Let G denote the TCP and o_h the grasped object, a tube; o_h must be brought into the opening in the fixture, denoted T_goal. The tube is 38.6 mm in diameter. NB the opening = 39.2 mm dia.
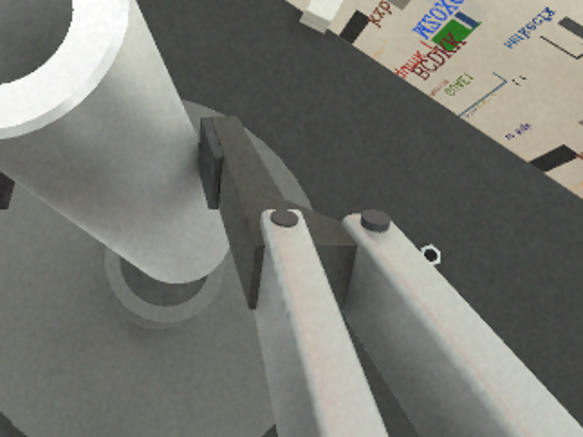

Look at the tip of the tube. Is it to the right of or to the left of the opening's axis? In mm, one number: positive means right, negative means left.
-0.2

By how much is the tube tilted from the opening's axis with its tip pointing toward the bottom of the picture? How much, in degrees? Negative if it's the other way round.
1

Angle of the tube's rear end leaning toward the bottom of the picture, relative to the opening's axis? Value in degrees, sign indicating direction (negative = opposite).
-1

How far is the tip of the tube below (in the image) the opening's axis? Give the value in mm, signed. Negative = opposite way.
-1.9

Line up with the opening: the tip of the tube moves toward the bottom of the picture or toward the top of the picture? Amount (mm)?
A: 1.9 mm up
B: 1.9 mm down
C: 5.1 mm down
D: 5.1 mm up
B

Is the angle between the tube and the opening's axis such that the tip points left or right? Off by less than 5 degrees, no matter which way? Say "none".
right

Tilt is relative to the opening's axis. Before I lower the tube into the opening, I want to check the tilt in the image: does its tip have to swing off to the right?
No

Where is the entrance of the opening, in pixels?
[164, 259]

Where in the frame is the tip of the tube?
[177, 227]

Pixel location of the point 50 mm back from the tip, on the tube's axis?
[142, 185]

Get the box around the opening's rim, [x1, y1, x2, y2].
[120, 216, 209, 306]

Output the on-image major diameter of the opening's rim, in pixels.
92 px

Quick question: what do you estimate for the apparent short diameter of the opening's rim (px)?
88 px

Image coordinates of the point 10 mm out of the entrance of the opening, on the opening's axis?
[166, 255]

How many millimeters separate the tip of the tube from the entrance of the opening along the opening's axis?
Can't tell exactly from nearly end-on: probably 52 to 80 mm. A look from the side would help.

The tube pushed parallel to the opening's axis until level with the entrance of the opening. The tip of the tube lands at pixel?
[164, 255]

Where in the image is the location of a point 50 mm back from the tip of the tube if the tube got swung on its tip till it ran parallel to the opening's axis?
[195, 187]
